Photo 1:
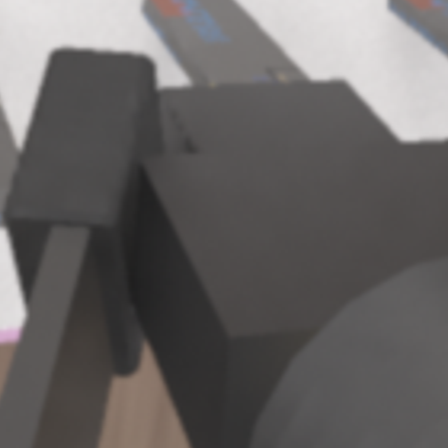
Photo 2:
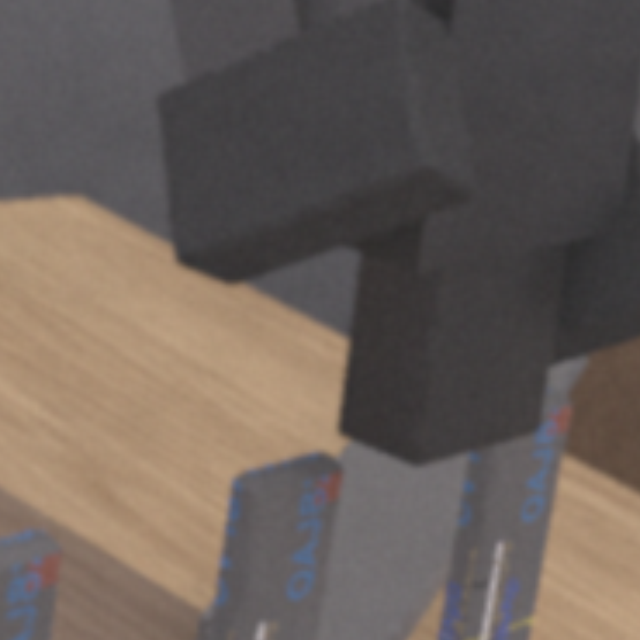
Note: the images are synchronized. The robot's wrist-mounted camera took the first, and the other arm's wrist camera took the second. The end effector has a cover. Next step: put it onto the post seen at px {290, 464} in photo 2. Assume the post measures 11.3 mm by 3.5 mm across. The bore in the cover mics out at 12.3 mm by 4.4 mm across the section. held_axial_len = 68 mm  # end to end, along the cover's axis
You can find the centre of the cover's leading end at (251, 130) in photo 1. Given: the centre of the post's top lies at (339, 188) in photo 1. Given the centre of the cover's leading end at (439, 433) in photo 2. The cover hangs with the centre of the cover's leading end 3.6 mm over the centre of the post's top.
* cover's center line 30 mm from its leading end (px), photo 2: (489, 80)
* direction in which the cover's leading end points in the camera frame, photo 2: [-0.11, 0.97, 0.23]
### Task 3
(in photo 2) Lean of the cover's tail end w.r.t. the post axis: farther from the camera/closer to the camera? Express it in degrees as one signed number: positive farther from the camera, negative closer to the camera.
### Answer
1
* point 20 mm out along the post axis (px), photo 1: (418, 283)
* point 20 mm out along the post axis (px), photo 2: (325, 232)
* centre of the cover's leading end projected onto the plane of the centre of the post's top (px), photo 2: (432, 473)
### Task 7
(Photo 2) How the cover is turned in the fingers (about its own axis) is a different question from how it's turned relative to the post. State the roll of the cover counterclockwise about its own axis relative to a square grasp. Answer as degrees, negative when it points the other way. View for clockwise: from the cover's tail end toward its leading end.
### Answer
-1
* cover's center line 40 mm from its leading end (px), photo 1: (413, 364)
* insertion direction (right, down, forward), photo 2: [-0.12, 0.96, 0.25]
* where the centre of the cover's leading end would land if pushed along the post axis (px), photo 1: (240, 116)
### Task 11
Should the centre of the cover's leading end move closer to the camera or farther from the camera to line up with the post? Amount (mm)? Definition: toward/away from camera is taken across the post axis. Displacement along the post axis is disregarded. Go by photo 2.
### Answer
closer, 3.3 mm
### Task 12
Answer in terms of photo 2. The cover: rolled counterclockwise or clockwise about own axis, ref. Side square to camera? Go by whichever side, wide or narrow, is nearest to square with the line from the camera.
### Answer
clockwise
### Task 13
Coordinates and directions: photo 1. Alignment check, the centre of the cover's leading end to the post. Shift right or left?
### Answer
right
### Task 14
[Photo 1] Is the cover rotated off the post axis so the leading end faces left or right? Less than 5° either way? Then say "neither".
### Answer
neither
